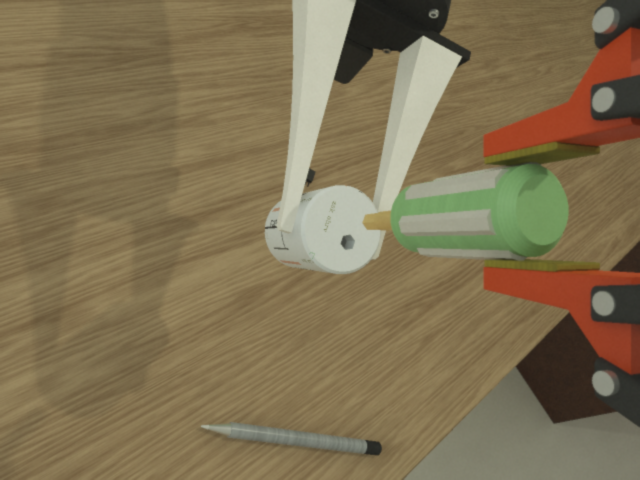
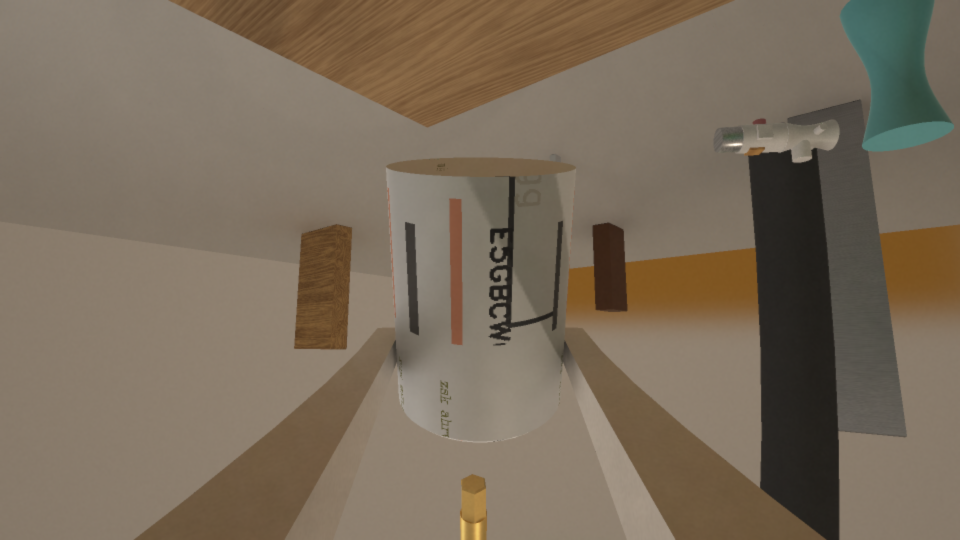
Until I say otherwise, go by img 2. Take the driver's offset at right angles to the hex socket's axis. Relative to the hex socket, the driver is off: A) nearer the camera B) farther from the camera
A

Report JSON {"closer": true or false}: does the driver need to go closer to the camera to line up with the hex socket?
{"closer": false}

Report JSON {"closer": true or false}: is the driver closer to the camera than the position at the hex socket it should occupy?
{"closer": true}

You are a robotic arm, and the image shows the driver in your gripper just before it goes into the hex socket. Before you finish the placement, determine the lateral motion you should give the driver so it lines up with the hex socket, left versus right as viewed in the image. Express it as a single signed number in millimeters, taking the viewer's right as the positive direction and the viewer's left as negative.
+4.9 mm

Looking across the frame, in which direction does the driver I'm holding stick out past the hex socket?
To the left.
